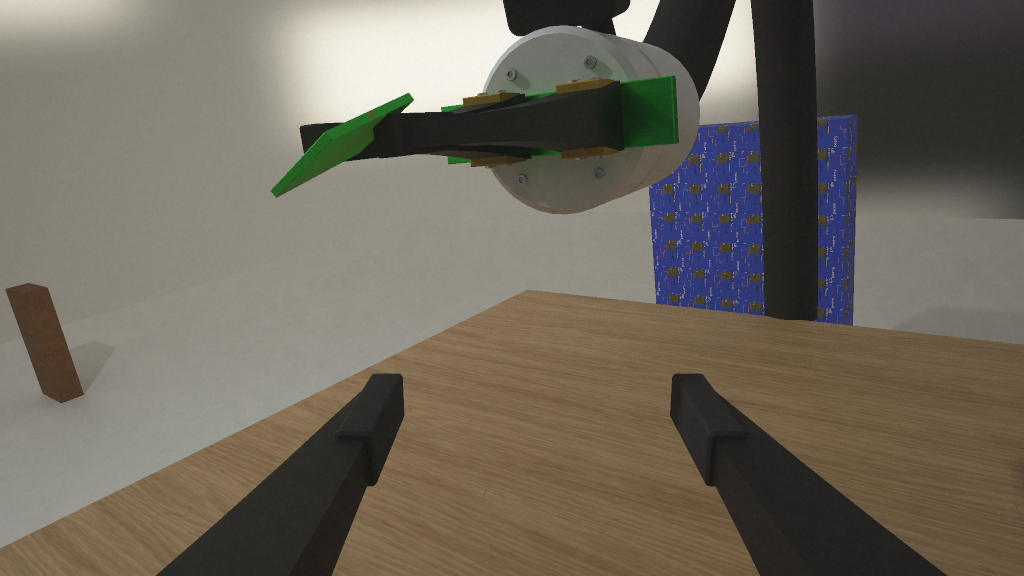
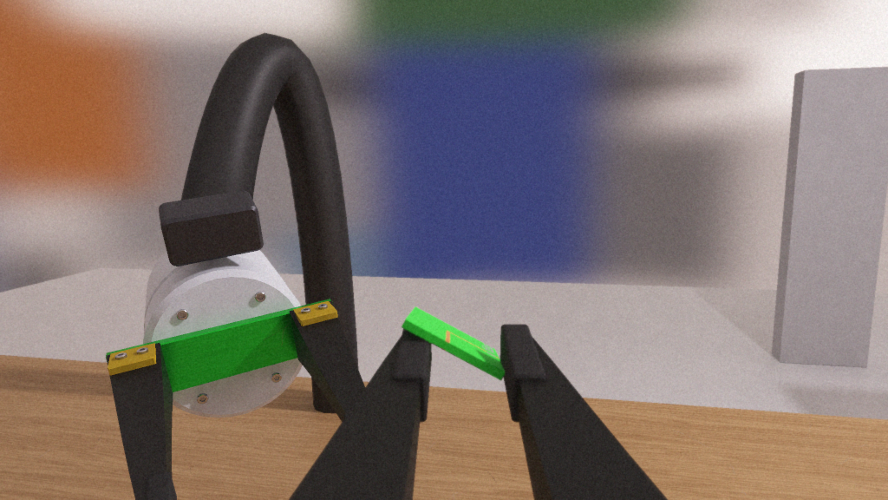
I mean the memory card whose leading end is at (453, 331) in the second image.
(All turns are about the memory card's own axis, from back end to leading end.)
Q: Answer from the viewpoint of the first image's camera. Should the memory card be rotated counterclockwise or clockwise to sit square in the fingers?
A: clockwise

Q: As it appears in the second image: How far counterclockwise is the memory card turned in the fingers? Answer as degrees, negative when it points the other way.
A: -28.1

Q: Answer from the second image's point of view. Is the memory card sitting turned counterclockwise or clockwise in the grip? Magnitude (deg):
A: clockwise, 28.1 deg

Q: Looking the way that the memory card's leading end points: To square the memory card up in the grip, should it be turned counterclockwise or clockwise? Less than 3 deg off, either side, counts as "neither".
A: counterclockwise
